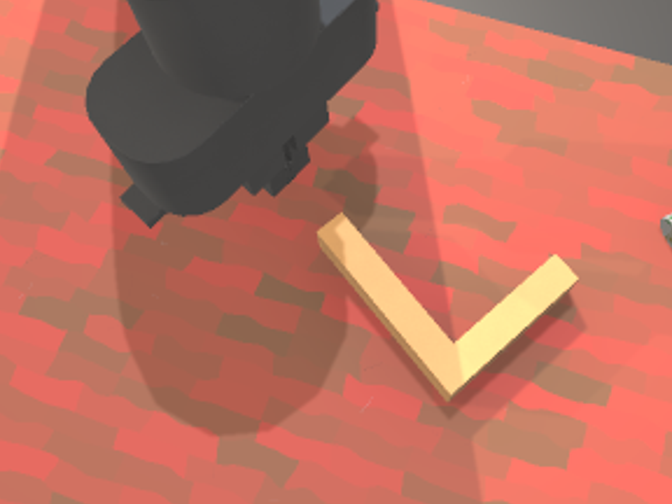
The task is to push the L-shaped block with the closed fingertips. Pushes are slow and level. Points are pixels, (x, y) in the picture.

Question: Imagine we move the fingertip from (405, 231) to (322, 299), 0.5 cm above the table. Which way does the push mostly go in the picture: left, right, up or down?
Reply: left

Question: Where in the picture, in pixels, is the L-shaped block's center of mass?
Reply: (441, 309)

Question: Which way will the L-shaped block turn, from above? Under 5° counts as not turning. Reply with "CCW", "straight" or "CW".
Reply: CCW
